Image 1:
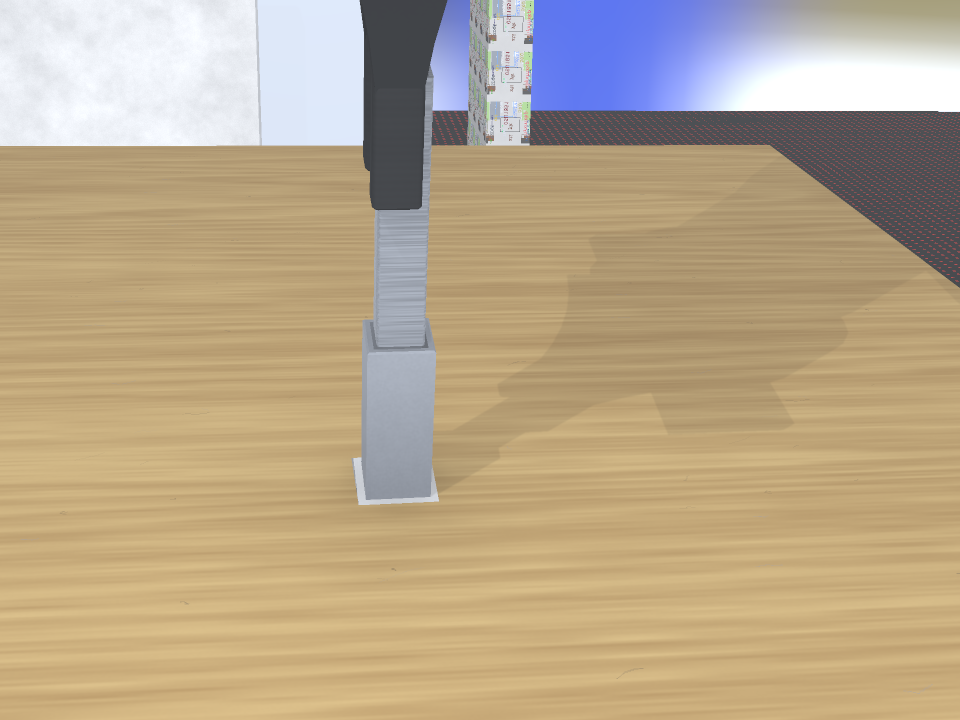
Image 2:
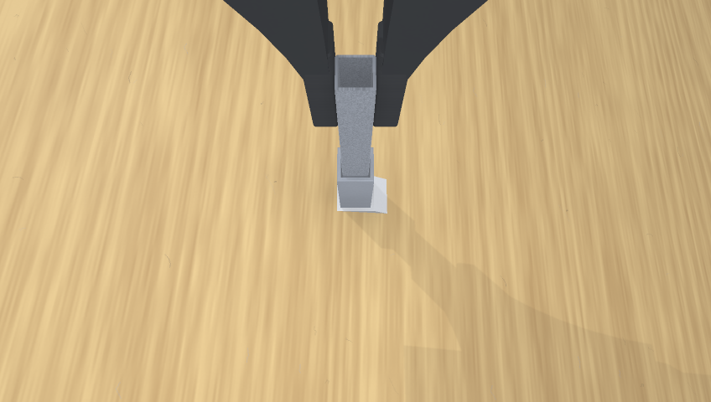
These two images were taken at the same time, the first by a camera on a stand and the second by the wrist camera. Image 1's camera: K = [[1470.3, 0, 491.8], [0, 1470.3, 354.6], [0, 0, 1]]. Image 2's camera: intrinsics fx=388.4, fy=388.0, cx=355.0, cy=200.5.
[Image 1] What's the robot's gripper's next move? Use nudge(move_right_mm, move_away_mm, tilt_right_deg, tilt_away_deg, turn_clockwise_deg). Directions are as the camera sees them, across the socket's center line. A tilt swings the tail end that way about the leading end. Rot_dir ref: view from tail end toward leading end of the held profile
nudge(0.0, 0.0, 0, 0, 0)
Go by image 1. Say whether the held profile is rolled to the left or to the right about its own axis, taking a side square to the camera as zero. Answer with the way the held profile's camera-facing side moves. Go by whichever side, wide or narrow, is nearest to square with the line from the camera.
right
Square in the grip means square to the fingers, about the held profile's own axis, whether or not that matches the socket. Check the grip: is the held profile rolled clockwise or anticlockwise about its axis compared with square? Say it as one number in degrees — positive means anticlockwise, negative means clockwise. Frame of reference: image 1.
0
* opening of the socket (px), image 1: (398, 334)
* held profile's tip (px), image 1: (398, 334)
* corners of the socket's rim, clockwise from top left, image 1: (369, 321), (422, 320), (428, 348), (373, 349)
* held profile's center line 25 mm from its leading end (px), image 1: (401, 227)
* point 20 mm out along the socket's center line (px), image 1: (400, 250)
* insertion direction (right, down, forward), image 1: [-0.05, 0.85, 0.52]
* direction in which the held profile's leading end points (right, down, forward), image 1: [-0.05, 0.85, 0.52]
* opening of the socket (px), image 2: (355, 163)
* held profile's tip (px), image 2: (355, 163)
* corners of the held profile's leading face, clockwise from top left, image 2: (342, 151), (368, 151), (368, 175), (342, 175)
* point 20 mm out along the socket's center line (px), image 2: (355, 141)
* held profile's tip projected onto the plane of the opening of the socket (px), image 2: (355, 163)
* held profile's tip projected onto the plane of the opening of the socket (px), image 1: (398, 334)
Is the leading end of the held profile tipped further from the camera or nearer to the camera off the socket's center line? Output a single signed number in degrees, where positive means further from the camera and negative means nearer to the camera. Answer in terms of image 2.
0
